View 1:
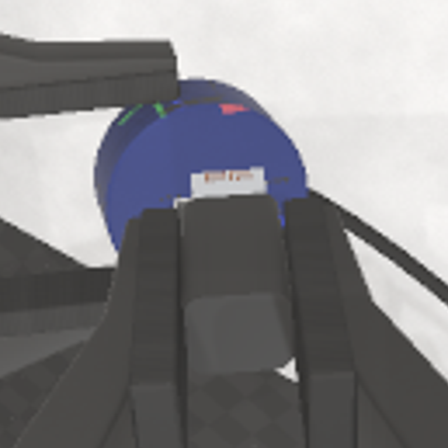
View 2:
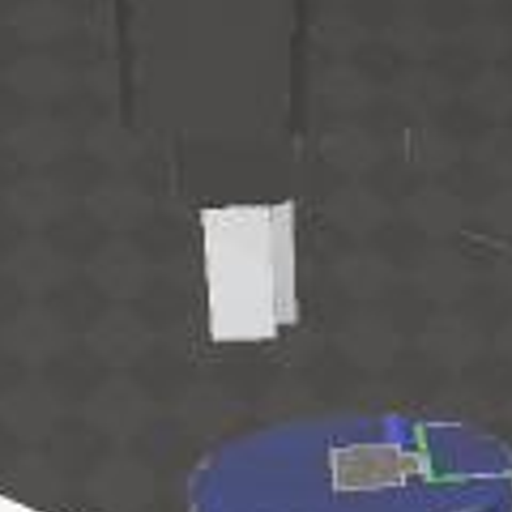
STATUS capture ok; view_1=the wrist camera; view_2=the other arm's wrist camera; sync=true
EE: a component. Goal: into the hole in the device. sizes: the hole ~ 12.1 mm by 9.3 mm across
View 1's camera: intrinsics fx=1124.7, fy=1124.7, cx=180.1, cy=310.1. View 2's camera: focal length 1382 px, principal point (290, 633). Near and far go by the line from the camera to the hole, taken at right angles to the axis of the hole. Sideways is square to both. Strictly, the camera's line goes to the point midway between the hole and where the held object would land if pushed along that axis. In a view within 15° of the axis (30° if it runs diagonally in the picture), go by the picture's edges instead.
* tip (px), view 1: (228, 188)
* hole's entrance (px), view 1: (209, 215)
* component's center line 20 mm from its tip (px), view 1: (232, 245)
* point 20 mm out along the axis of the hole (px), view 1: (235, 259)
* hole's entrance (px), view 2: (367, 466)
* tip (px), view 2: (245, 315)
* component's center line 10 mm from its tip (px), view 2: (239, 227)
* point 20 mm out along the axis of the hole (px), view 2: (356, 293)
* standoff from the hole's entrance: 18.6 mm
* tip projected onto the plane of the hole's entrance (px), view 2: (261, 474)
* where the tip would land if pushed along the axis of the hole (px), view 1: (204, 152)
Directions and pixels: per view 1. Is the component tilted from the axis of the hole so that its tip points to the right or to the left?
right
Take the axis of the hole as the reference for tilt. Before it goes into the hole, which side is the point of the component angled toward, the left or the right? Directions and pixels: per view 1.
It's angled toward the right.
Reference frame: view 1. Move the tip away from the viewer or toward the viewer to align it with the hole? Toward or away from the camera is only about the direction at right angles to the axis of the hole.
away
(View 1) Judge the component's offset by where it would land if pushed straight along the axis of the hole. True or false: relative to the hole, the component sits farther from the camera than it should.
False
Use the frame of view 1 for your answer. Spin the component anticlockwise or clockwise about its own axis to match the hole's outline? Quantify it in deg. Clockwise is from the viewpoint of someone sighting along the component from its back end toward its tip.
0°
